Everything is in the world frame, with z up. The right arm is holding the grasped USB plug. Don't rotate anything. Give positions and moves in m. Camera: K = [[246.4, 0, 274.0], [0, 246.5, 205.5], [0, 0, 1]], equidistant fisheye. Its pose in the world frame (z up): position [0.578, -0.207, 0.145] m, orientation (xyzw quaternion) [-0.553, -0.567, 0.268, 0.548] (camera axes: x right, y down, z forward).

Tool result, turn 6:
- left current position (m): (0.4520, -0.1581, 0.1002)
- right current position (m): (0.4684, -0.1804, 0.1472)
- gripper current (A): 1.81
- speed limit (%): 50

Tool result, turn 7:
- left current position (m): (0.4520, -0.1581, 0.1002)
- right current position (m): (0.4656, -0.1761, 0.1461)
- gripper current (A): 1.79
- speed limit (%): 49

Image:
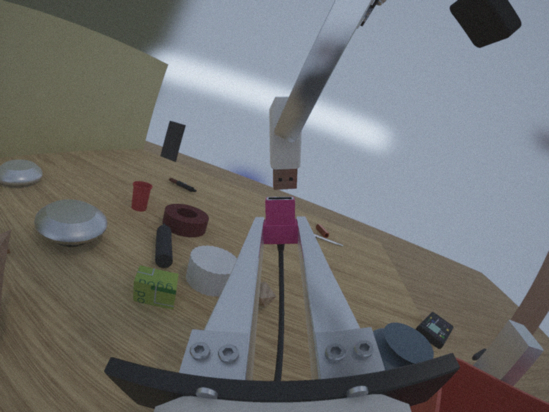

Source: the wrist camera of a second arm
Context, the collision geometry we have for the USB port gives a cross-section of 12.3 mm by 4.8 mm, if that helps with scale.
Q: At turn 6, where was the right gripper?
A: (0.4684, -0.1804, 0.1472)
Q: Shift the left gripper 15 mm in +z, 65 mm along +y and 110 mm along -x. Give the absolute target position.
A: (0.3420, -0.0931, 0.1152)
